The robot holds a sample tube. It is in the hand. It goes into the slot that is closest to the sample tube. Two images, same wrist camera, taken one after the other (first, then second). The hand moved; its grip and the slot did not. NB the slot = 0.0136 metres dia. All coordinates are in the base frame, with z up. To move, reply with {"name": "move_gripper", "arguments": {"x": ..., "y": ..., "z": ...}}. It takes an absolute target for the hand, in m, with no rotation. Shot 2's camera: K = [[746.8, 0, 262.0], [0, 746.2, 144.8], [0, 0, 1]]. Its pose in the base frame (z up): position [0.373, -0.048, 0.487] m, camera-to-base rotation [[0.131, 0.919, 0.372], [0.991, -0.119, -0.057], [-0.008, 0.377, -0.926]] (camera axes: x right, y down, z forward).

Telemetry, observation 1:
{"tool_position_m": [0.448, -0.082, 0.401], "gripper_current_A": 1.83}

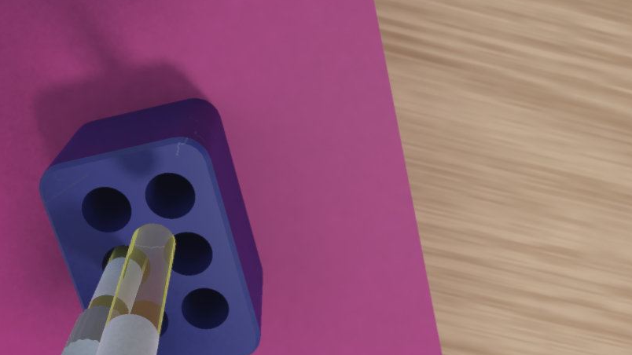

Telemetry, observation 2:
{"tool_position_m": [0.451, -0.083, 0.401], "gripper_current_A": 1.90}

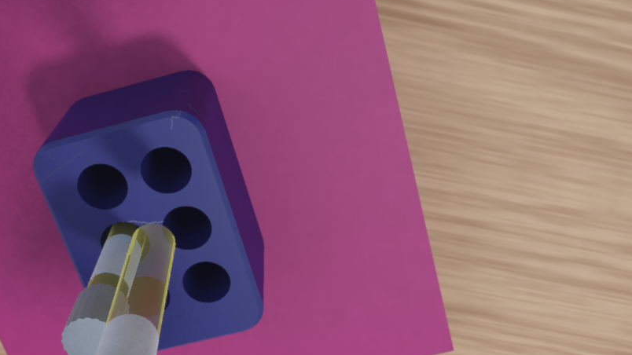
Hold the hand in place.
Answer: {"name": "move_gripper", "arguments": {"x": 0.451, "y": -0.083, "z": 0.401}}
